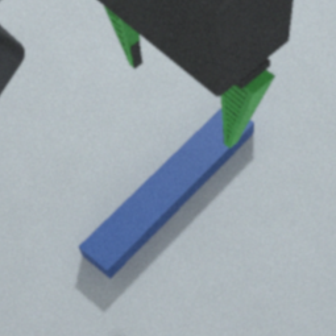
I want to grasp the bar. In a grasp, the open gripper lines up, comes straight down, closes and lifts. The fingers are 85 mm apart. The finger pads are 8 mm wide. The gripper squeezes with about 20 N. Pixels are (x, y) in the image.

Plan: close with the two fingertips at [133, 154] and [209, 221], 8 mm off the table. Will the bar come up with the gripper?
Yes
